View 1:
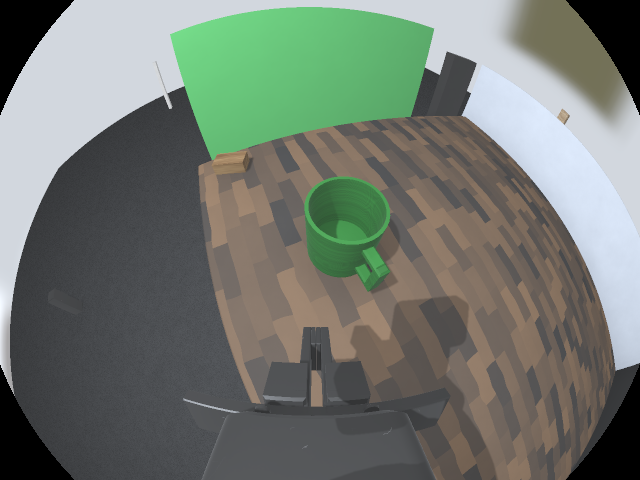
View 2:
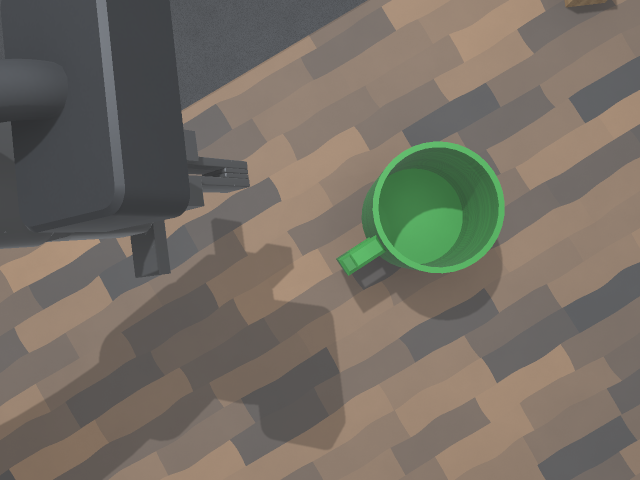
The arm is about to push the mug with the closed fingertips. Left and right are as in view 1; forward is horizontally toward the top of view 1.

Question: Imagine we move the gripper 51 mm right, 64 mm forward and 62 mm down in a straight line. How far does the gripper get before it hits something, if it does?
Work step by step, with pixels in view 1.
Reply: Path of the gripper's tip: (316, 340) to (369, 274)
Height above the table: 98 mm to 37 mm
After 85 mm, a finger hits the mug at (371, 272).
Answer: About 85 mm
